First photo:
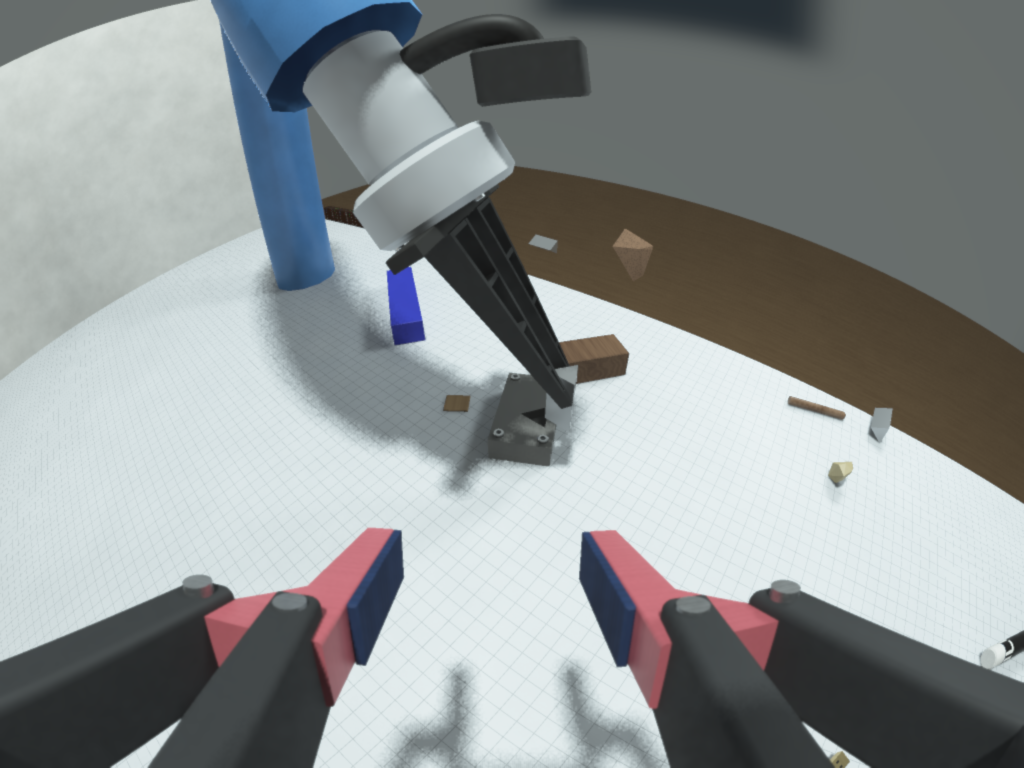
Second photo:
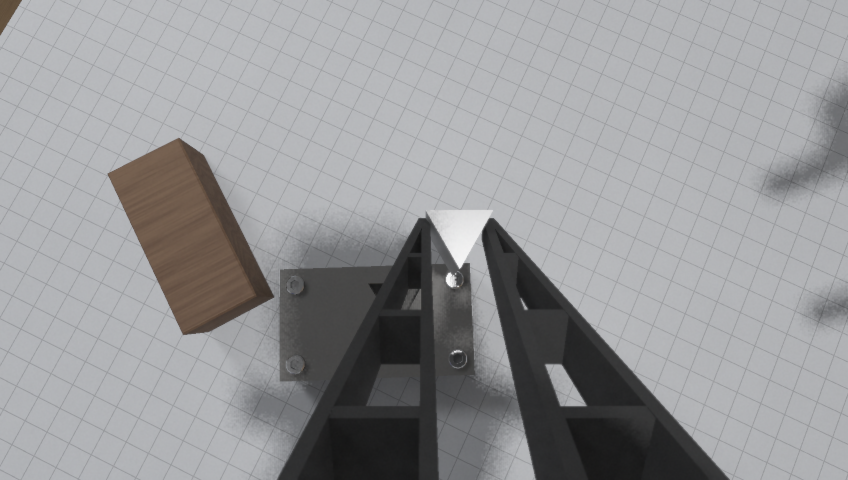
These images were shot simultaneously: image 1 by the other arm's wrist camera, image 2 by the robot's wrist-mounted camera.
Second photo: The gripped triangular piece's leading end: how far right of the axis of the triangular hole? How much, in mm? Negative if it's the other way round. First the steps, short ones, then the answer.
Tip at (452, 245), triangular hole at (396, 298)
Gap along the axis ≈ 16.6 mm
Pushed straight in, it lands at (449, 251)
Its miss has a component of 53.2 px right
Scale that way ≈ 2.97 px/mm
Offset = 53.2 / 2.97 = 17.9 mm
=> +17.9

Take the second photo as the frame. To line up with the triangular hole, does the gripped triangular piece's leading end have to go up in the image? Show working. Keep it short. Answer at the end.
Tip at (452, 245), triangular hole at (396, 298)
Gap along the axis ≈ 16.6 mm
Pushed straight in, it lands at (449, 251)
Its miss has a component of 47.6 px up in the image
Scale that way ≈ 2.97 px/mm
Offset = 47.6 / 2.97 = 16.0 mm
=> No

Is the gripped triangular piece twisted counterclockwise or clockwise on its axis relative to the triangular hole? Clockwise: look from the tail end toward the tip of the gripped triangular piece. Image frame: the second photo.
Clockwise
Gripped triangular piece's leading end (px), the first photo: (562, 420)
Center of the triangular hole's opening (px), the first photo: (538, 415)
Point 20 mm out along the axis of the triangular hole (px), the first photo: (539, 390)
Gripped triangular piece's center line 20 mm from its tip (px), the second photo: (456, 236)
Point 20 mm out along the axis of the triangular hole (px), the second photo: (392, 297)
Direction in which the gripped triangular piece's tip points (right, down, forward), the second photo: [0.00, 0.13, 0.99]
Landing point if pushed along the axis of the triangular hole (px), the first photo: (560, 441)
